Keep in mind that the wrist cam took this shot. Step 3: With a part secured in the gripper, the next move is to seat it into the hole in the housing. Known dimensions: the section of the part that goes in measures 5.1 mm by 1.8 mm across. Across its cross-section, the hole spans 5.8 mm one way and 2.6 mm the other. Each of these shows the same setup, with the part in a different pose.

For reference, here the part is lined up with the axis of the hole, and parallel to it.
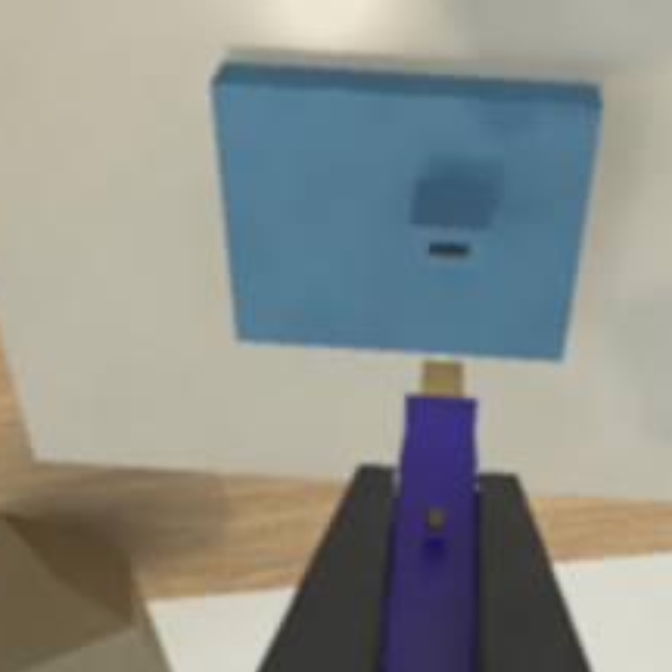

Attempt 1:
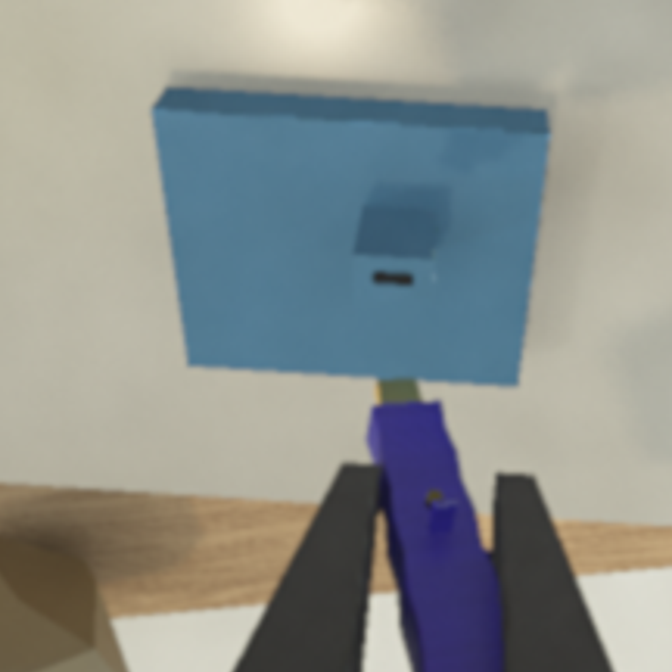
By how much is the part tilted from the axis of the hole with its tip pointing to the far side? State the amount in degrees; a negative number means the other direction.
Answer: +14

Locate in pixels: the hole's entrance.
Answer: (392, 278)

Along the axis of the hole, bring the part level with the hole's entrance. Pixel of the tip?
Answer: (407, 279)

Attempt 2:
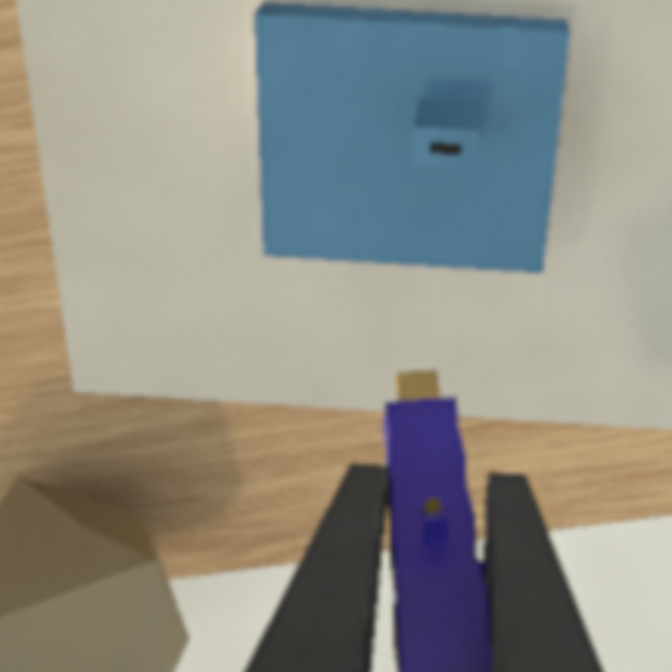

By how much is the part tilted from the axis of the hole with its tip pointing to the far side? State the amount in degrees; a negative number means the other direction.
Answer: +3

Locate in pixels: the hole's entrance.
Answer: (445, 148)

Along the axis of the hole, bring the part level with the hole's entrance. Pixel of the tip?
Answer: (435, 164)

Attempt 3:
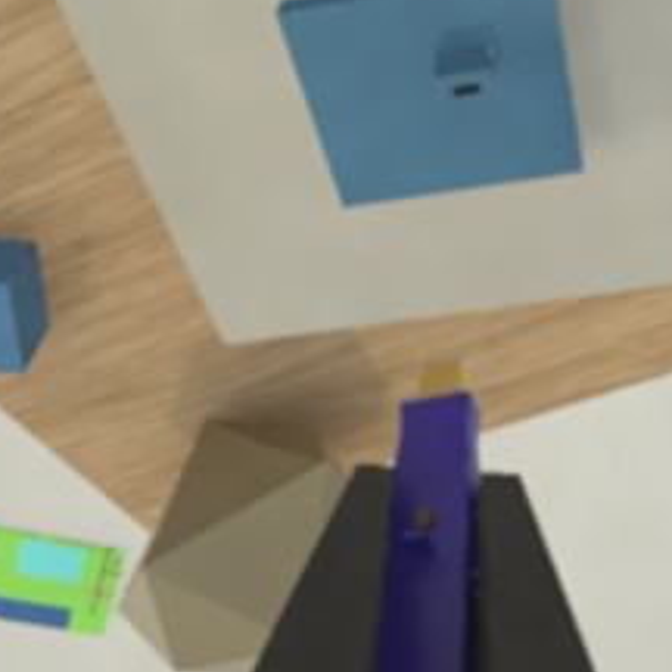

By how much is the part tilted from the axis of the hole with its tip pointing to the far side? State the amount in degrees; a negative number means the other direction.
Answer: +1

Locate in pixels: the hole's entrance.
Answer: (466, 90)

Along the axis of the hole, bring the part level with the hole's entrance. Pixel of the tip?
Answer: (448, 70)

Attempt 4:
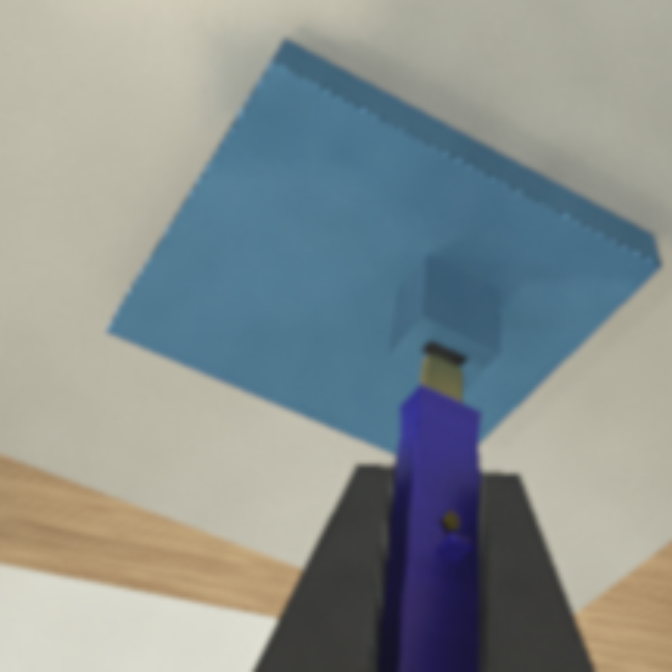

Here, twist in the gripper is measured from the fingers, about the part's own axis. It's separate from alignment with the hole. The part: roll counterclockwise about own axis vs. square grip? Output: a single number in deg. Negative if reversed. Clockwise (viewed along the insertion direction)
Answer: -29

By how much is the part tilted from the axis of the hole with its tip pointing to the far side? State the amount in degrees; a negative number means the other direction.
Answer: 0

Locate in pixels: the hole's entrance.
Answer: (444, 354)

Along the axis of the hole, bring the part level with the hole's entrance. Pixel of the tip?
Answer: (443, 354)

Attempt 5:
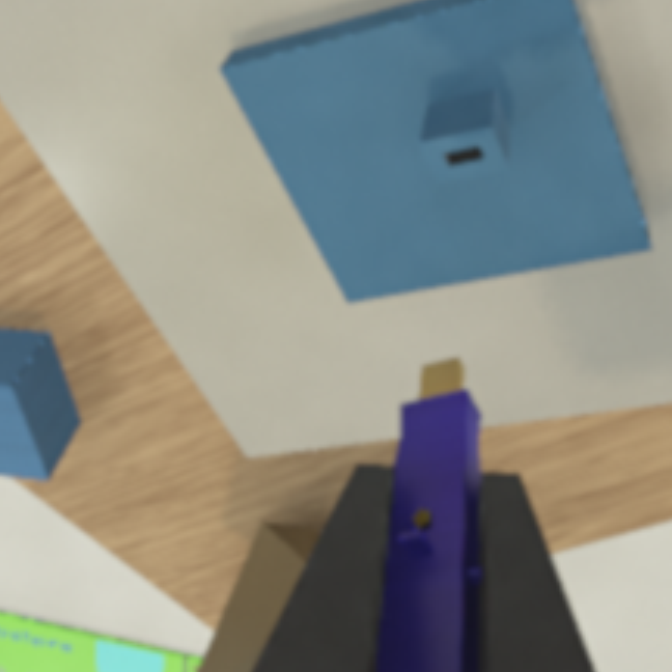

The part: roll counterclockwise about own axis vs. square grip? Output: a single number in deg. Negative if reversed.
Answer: +24

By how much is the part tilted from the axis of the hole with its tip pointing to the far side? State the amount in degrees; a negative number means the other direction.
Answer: +1

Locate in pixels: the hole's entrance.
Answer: (463, 156)

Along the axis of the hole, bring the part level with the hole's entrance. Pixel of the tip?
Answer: (462, 208)

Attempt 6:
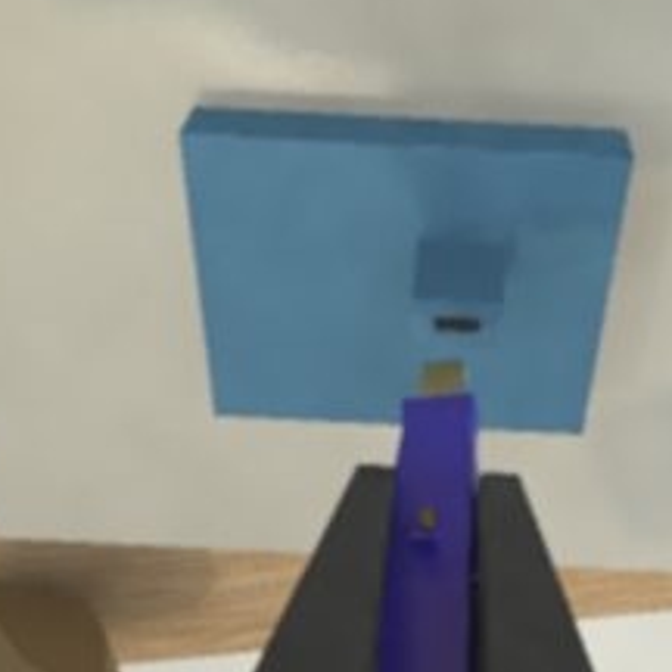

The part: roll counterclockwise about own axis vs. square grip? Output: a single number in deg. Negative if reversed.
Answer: +13

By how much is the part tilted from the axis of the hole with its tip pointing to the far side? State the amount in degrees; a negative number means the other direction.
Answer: 0

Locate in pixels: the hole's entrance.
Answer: (456, 324)

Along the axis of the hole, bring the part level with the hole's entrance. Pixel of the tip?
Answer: (443, 339)
